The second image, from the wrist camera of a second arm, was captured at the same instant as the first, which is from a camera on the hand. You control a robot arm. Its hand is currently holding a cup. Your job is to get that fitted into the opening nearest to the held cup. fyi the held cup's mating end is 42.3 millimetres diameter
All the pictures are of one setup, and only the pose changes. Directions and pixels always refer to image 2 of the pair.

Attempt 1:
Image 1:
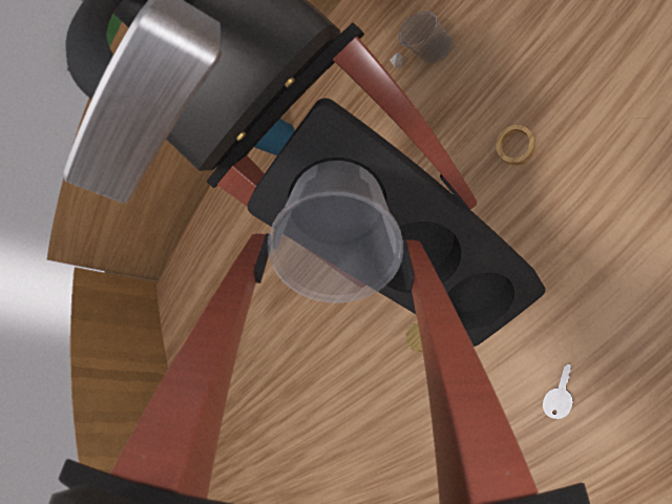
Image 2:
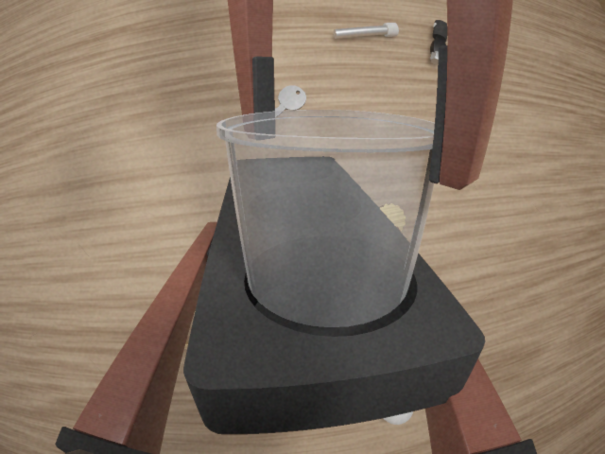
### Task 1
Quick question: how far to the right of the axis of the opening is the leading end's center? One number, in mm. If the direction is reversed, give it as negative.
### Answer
-0.7
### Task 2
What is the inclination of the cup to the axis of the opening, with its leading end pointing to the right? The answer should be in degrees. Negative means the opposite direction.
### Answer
0
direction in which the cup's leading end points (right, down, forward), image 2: [0.01, 0.91, 0.41]

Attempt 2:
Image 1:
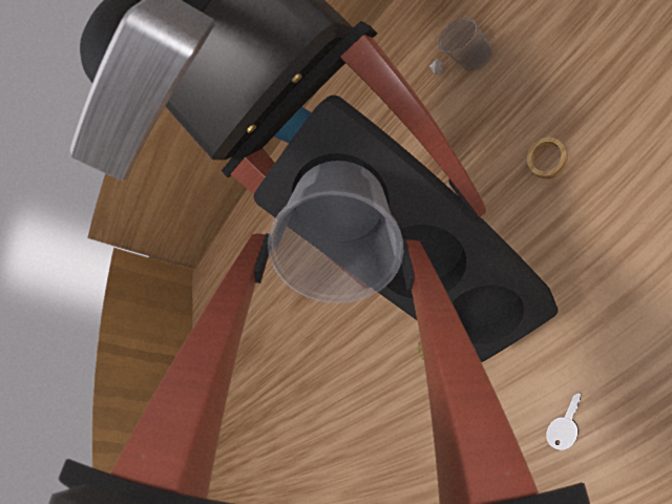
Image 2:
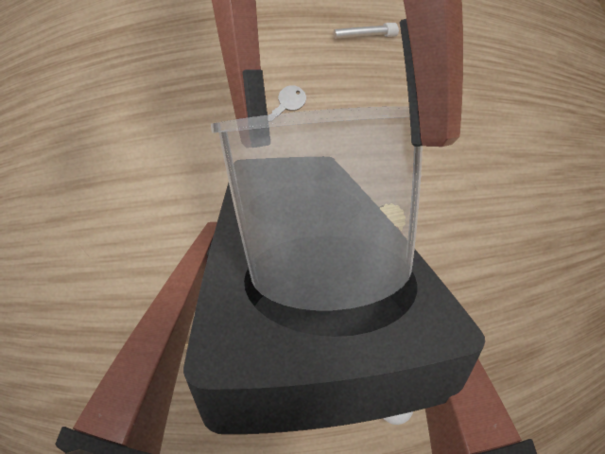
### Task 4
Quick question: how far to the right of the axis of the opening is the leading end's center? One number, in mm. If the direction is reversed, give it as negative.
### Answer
-0.2
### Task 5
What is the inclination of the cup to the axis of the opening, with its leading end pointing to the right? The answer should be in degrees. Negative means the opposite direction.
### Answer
6
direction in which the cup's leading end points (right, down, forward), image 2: [0.09, 0.95, 0.31]

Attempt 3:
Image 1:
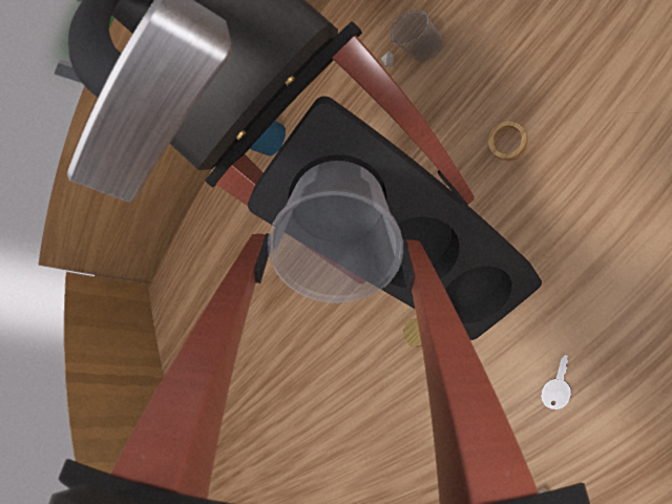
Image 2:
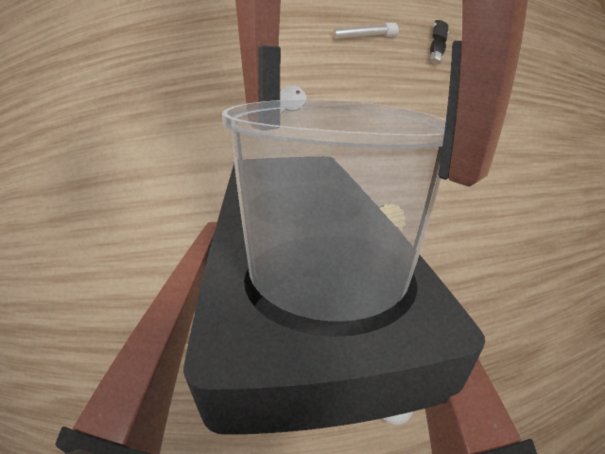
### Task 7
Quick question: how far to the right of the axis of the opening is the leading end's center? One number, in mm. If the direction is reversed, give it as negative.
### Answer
-0.4
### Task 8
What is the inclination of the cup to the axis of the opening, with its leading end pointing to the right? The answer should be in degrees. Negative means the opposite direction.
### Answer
-2
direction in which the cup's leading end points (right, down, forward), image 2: [-0.02, 0.89, 0.45]

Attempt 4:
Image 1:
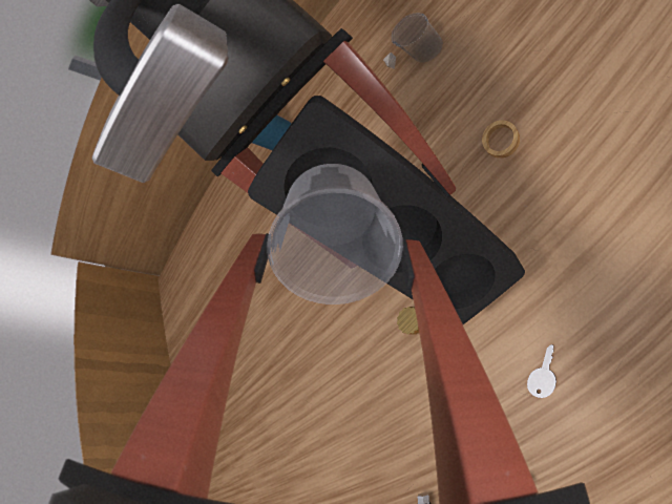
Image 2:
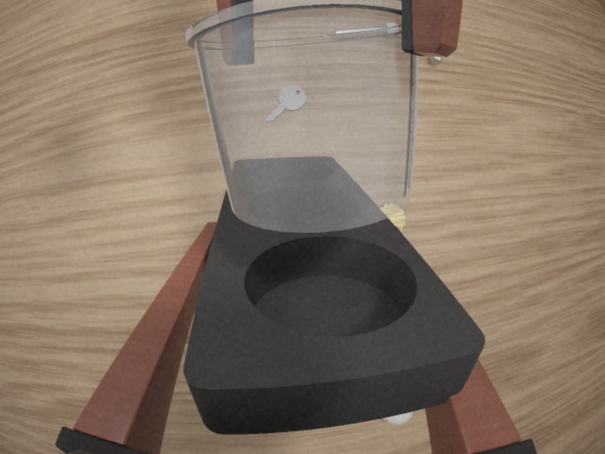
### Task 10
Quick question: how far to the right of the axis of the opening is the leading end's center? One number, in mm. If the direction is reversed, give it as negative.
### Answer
-3.4
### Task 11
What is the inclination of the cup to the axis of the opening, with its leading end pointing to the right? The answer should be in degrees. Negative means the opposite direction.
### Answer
5
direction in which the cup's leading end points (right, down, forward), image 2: [0.10, 0.91, 0.41]
